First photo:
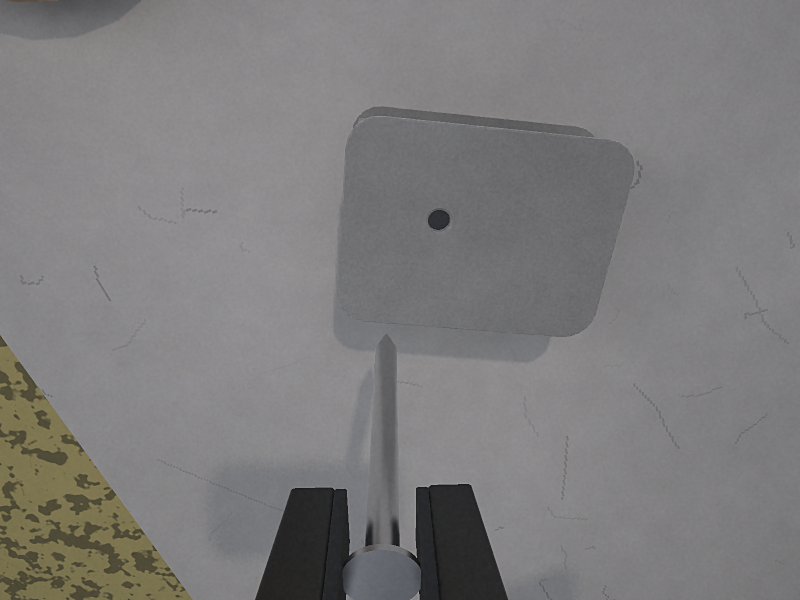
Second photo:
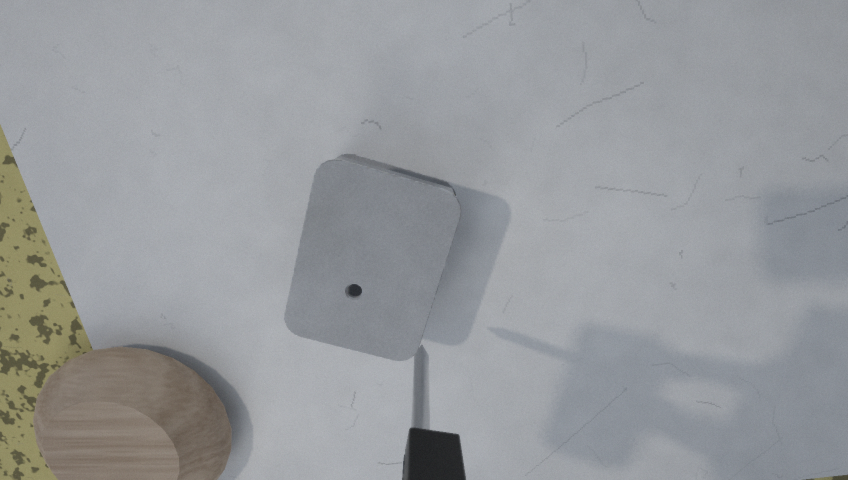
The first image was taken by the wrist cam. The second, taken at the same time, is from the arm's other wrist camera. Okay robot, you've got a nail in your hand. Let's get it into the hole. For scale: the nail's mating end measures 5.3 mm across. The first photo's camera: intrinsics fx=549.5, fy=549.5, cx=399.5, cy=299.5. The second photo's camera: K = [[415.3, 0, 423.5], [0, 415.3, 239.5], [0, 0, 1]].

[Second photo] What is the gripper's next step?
Shift the nail 28.5 mm left and 13.4 mm closer to the camera. Then guide it straight in.
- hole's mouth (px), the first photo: x=439, y=221
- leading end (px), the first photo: x=386, y=335
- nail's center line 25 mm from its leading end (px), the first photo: x=385, y=388
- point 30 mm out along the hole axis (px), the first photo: x=452, y=263
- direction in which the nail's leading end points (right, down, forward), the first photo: [-0.01, -0.41, 0.91]
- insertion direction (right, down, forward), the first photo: [-0.02, -0.41, 0.91]
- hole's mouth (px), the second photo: x=354, y=291
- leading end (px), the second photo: x=421, y=345
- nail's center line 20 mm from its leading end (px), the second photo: x=421, y=377
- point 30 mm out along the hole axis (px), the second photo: x=338, y=330
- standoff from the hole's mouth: 7.3 mm
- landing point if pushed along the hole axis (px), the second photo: x=421, y=335
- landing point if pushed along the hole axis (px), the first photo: x=386, y=322
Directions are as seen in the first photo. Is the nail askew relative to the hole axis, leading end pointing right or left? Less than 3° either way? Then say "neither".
neither
